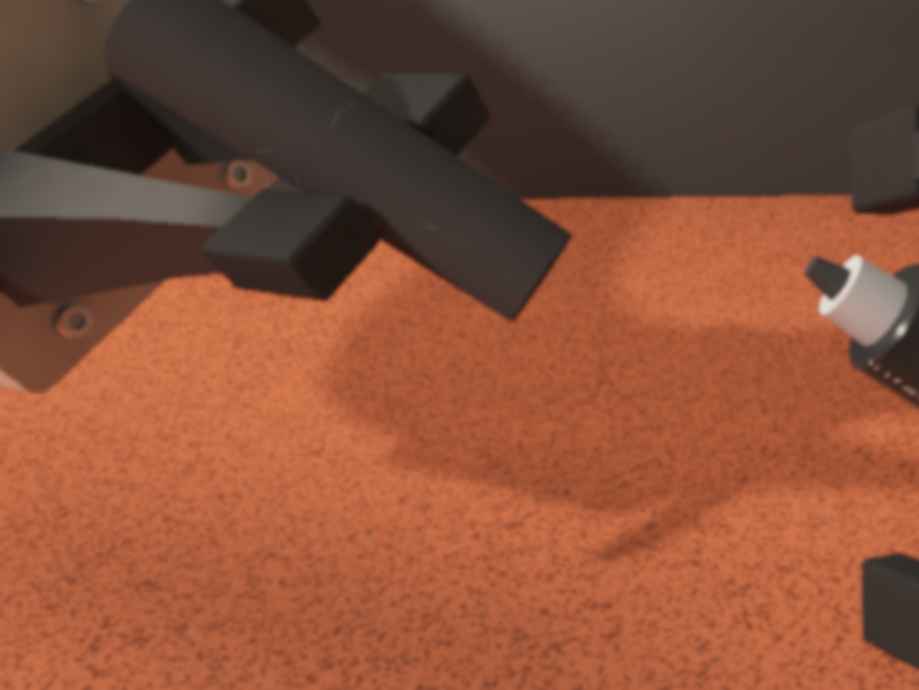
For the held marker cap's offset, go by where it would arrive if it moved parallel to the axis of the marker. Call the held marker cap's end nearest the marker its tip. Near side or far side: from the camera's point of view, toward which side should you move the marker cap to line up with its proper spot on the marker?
Far side
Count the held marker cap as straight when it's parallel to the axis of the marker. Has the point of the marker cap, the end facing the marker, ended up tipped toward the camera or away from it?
Toward the camera
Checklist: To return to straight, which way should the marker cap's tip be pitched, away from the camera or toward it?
The tip should be pitched 3° away from the camera.
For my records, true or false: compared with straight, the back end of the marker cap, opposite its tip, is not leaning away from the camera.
False
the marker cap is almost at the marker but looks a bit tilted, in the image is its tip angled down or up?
its tip is angled down.
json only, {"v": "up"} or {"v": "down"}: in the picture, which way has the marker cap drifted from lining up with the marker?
{"v": "down"}
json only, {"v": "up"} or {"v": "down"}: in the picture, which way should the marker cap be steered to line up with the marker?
{"v": "up"}
